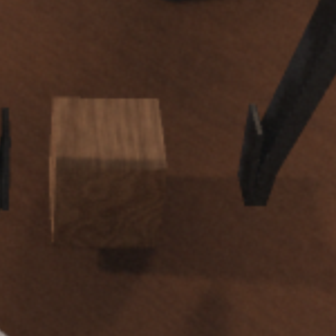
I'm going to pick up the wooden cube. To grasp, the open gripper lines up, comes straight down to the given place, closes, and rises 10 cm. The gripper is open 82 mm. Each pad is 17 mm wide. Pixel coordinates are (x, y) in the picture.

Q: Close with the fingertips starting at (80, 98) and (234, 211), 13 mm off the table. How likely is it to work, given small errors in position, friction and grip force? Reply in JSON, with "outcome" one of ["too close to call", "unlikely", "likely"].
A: {"outcome": "unlikely"}
